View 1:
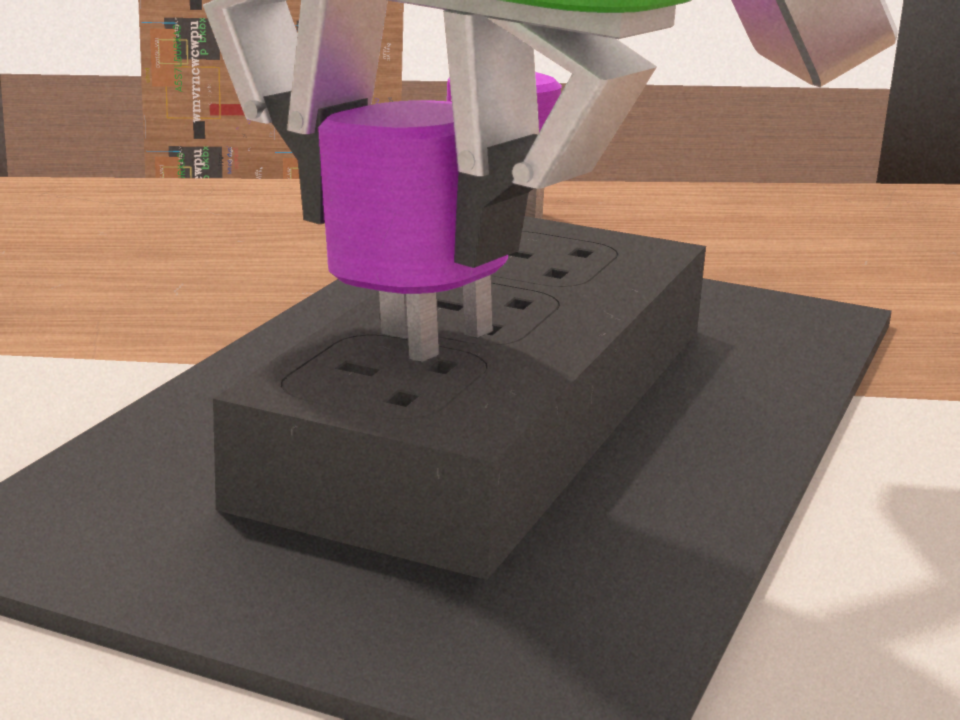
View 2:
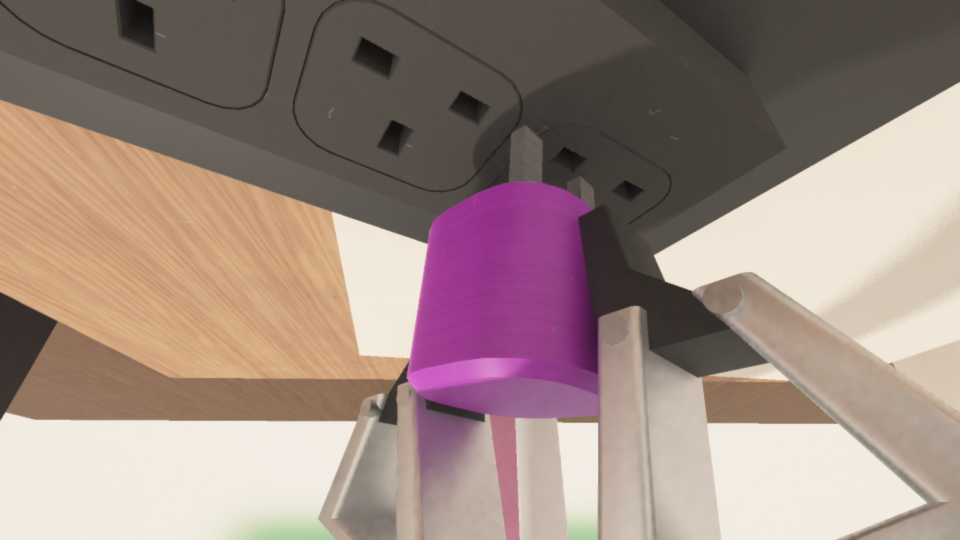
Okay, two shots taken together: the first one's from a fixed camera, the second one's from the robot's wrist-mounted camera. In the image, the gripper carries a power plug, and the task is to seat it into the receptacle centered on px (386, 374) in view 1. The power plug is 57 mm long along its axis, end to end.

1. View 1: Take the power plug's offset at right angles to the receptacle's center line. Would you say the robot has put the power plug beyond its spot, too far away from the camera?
Yes

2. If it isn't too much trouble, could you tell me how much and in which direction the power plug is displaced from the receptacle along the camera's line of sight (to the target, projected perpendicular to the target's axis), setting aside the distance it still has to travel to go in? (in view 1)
16 mm away from the camera

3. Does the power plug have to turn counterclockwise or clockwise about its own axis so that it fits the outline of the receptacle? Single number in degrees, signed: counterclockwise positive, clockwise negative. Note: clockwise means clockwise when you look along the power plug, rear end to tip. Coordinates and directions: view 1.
14

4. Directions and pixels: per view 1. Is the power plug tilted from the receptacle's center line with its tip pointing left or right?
Right

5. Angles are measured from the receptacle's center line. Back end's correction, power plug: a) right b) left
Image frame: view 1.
a

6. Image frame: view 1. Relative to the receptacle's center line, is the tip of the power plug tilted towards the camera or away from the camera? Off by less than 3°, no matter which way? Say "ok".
Towards

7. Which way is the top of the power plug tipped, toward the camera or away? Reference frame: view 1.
away

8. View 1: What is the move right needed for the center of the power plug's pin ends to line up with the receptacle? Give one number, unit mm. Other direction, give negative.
-8

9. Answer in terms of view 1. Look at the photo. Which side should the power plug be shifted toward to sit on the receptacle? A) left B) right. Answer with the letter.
A
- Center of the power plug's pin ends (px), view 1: [421, 340]
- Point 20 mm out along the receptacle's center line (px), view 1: [388, 295]
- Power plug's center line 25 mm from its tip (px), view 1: [417, 243]
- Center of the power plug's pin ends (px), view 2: [525, 177]
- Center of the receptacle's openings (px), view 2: [574, 196]
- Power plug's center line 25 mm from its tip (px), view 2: [522, 261]
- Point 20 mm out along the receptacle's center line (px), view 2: [584, 255]
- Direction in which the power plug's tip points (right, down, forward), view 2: [0.08, -0.88, 0.46]
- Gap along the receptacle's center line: 3 mm
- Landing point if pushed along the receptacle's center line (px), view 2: [524, 170]
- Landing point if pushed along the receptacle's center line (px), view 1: [421, 349]
